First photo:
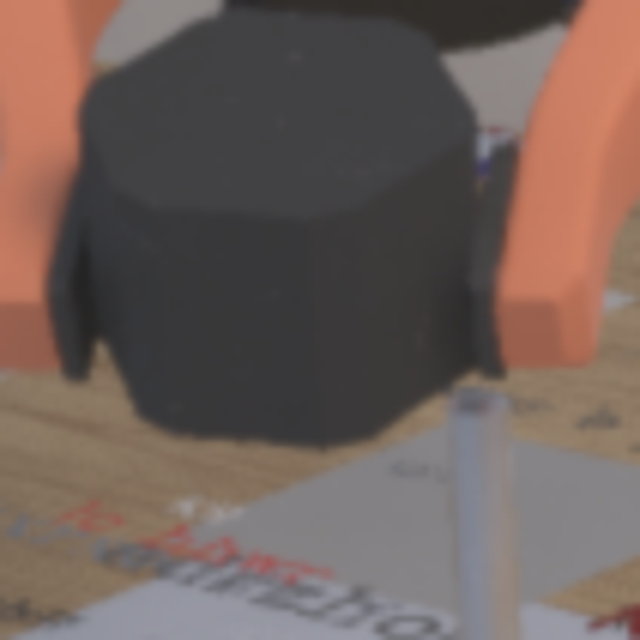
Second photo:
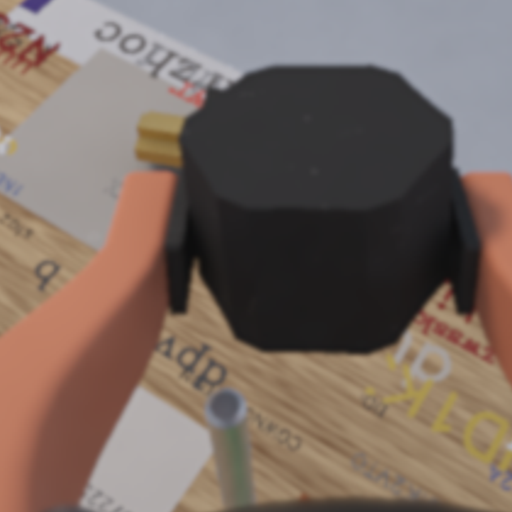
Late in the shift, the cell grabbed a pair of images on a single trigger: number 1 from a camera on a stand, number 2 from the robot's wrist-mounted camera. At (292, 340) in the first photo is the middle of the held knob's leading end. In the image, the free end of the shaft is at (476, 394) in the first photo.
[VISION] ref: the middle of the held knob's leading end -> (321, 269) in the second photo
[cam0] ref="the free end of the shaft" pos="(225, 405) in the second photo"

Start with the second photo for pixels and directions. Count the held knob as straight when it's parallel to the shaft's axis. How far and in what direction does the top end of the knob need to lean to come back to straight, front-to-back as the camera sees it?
17° toward the camera
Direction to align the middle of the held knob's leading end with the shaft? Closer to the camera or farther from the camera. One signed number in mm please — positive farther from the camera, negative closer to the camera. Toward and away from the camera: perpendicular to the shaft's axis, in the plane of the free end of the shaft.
-14.7
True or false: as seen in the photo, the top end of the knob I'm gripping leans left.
True
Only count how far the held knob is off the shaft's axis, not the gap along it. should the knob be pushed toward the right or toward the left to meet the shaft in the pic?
toward the left
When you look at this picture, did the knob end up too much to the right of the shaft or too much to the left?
right
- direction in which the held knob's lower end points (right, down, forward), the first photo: [0.07, 0.83, 0.56]
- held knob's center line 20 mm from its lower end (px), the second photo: (316, 151)
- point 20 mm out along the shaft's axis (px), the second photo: (215, 340)
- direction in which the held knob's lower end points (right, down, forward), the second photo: [0.05, 0.82, 0.57]
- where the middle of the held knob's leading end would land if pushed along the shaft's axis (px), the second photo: (320, 304)
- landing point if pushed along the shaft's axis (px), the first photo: (299, 450)
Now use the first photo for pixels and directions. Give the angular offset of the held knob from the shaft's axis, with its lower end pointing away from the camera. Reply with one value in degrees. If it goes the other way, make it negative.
18
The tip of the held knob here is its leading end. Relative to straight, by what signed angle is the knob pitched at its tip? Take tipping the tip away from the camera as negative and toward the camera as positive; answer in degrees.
-18°
